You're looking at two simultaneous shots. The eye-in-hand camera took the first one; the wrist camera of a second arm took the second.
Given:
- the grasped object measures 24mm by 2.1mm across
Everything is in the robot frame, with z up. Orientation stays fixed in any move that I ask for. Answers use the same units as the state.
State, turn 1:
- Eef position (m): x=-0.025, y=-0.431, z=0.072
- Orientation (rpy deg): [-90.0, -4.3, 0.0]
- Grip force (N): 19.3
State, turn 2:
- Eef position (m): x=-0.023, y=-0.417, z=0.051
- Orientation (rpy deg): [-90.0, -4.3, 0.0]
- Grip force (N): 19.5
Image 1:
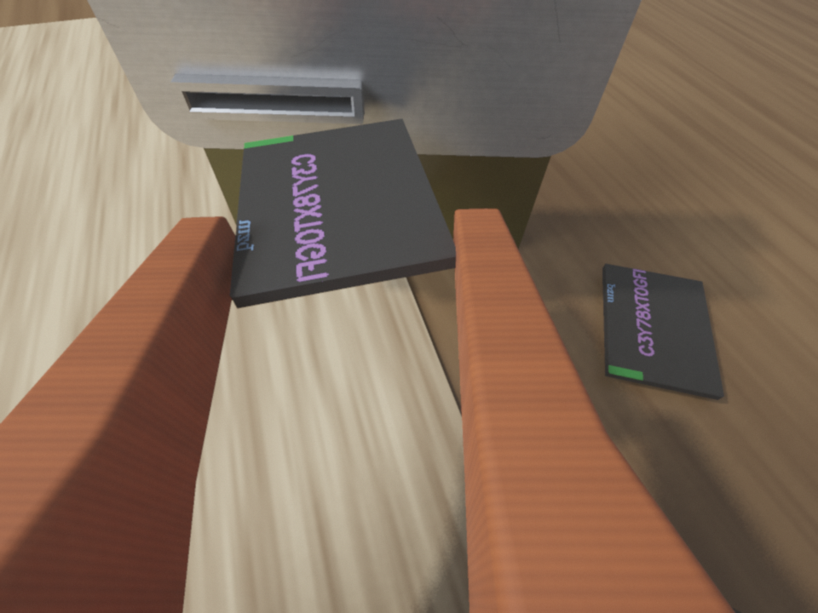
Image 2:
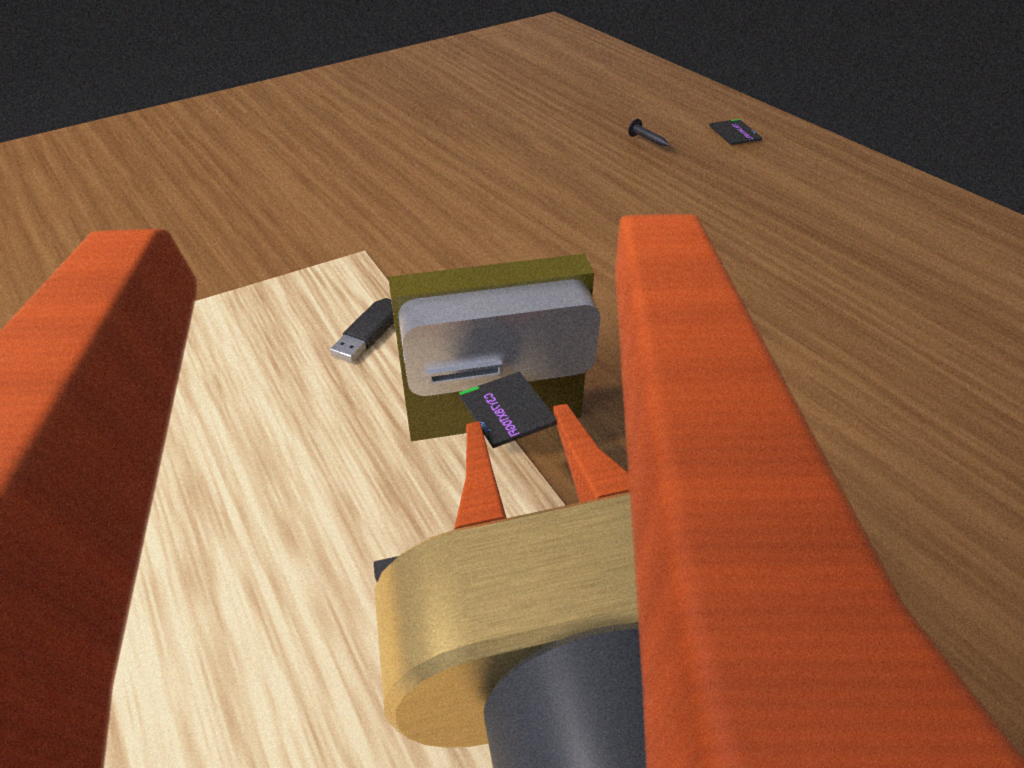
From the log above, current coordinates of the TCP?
x=-0.023, y=-0.417, z=0.051
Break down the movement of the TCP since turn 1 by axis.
x=0.002, y=0.014, z=-0.021
